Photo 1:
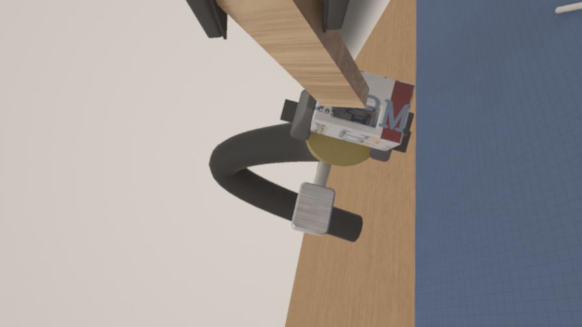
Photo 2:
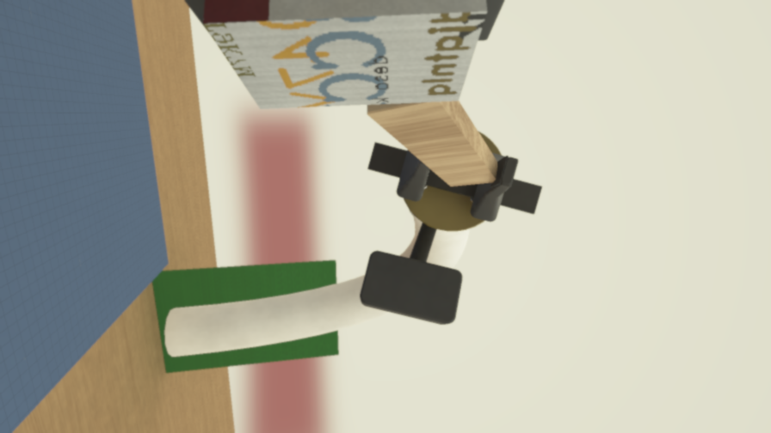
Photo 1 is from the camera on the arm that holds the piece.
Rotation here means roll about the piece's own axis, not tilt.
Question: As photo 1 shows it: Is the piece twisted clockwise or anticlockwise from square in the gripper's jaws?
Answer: Clockwise
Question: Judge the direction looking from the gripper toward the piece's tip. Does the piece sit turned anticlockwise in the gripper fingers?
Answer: No
